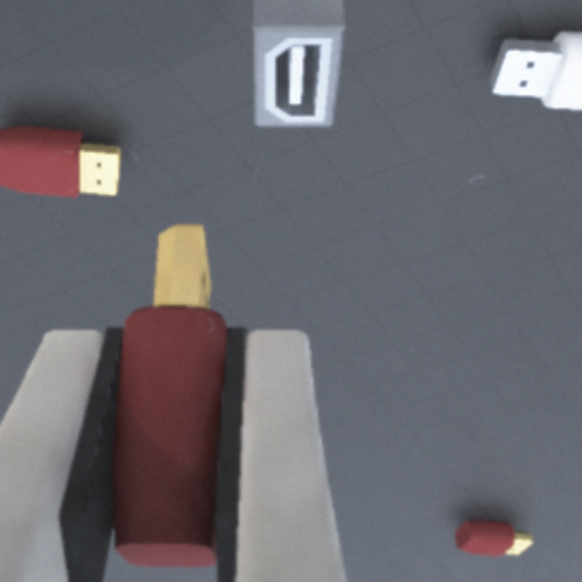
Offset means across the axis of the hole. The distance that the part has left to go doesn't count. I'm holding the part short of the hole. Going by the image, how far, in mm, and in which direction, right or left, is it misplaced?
12.2 mm, left

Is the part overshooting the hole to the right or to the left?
left
